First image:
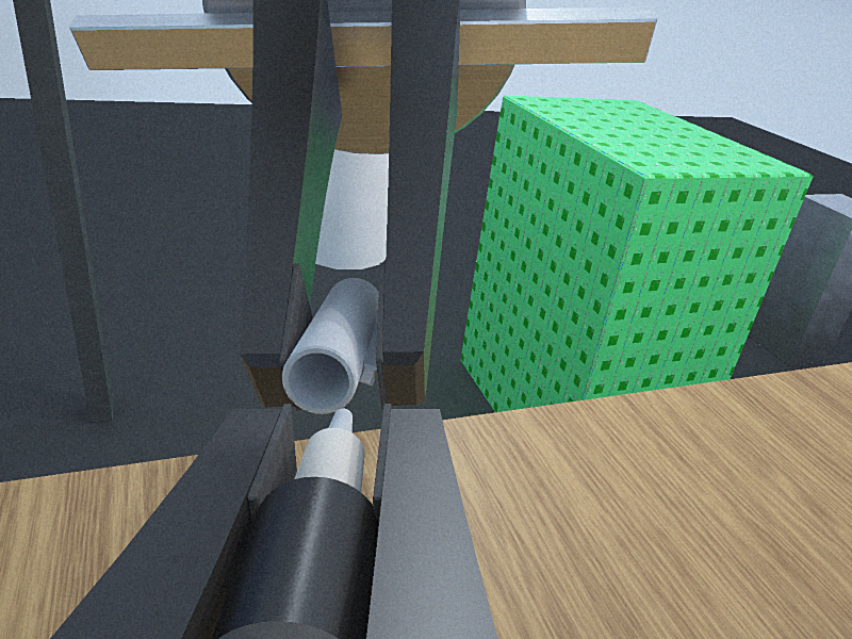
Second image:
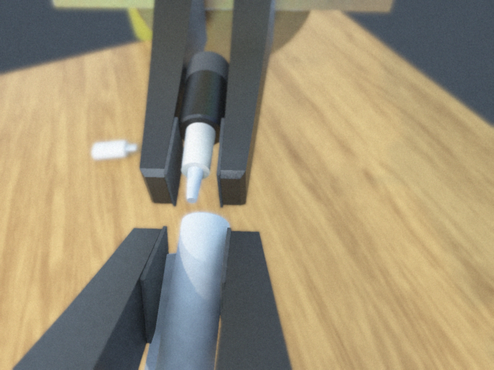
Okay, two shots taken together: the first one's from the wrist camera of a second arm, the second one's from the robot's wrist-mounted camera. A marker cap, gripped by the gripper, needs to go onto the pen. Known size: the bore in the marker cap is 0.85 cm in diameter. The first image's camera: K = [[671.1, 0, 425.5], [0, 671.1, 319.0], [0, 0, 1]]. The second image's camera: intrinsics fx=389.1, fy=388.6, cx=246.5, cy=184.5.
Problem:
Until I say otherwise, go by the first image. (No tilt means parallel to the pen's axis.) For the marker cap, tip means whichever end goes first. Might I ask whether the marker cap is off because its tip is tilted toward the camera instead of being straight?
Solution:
Yes
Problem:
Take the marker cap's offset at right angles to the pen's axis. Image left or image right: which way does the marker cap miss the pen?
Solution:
Image left
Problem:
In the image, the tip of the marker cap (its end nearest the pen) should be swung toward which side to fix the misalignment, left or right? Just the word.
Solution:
right
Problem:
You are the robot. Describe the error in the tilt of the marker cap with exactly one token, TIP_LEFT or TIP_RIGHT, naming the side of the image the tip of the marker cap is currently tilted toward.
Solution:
TIP_LEFT
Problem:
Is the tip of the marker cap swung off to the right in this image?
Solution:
No.
